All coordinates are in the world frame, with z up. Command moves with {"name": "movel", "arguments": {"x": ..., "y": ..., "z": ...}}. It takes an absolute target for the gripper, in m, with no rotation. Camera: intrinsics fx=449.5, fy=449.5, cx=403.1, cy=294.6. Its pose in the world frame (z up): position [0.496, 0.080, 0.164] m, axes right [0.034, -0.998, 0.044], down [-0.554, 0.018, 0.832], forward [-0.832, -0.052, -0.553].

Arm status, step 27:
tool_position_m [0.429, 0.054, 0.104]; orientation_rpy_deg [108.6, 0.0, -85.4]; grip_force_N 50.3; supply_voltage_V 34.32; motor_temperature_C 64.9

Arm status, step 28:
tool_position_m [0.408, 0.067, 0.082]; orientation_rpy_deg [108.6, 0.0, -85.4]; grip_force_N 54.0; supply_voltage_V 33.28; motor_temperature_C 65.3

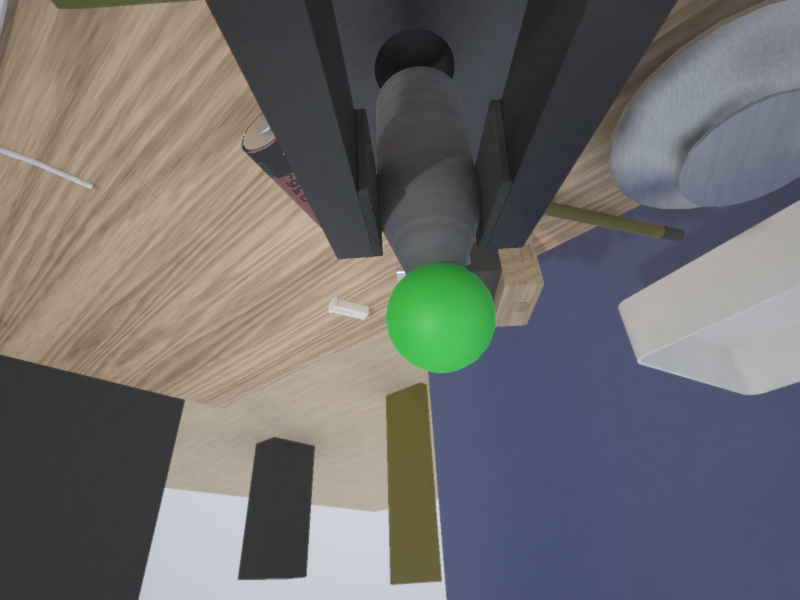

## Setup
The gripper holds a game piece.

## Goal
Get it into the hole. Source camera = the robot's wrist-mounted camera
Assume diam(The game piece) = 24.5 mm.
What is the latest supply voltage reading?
33.28 V
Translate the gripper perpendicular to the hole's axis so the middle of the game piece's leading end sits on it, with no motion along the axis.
{"name": "movel", "arguments": {"x": 0.408, "y": 0.067, "z": 0.082}}
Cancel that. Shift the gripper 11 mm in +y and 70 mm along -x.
{"name": "movel", "arguments": {"x": 0.338, "y": 0.078, "z": 0.082}}
